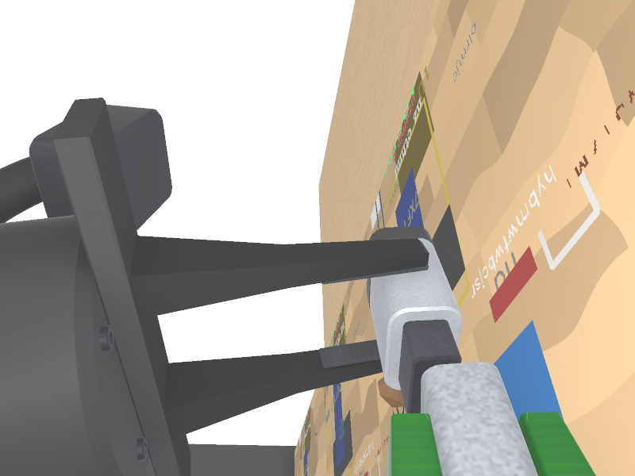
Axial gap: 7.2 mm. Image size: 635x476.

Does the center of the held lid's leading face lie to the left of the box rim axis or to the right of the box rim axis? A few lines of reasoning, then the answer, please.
Leading end at (457, 404), box rim at (433, 388)
Gap along the axis ≈ 7.2 mm
Pushed straight on, it lands at (448, 376)
Its miss has a component of 17.9 px to the right
Scale that way ≈ 4.84 px/mm
Offset = 17.9 / 4.84 = 3.7 mm
Answer: Right
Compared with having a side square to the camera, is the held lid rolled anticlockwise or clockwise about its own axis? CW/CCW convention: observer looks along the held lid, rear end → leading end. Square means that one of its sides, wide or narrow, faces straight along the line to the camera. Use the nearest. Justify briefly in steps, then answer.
Across its leading end, its midline runs from (420, 406) to (494, 402)
Square to the camera, that would run from (421, 412) to (494, 396)
So it's rolled about 13° clockwise
Answer: Clockwise
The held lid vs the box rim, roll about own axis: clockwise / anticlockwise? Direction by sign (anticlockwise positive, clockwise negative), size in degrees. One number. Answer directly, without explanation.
4
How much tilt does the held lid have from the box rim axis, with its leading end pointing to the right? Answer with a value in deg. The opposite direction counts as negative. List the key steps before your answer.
Leading end at (457, 404)
10 mm back along its center line: (469, 449)
If it were straight, that would be at (472, 449)
The difference has a component of 2.5 px to the left
At about 5.63 px/mm, that's 2.5 / 5.63 = 0.4 mm
Its rear end leans asin(0.4 / 10) = 2° that way, so its leading end points to the right
Answer: 2
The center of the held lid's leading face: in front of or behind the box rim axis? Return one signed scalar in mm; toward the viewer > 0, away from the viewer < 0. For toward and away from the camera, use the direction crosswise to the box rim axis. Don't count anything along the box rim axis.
2.5
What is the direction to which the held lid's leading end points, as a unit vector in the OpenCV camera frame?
[0.00, -0.55, 0.83]
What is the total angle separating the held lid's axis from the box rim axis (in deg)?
3
